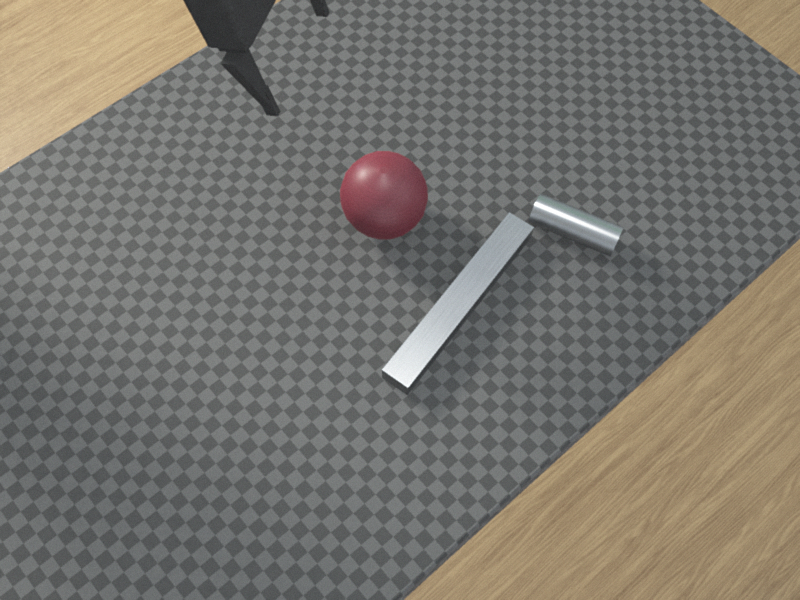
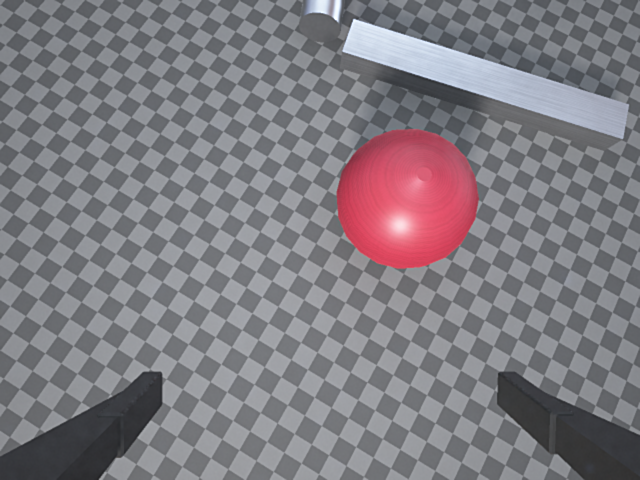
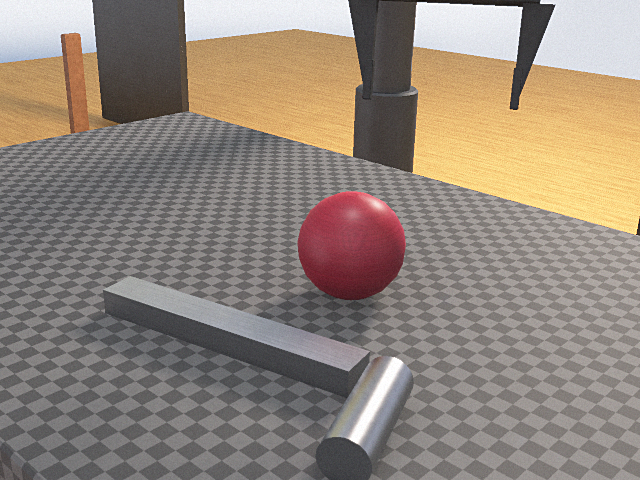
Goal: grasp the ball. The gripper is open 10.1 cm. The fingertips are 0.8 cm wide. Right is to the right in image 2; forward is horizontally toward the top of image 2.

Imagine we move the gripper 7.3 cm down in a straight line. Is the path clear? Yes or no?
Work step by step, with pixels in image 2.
Path of the gripper's tip: (332, 388) to (321, 370)
Height above the table: 11.9 cm to 4.6 cm
Nothing is in the way.
Answer: Yes
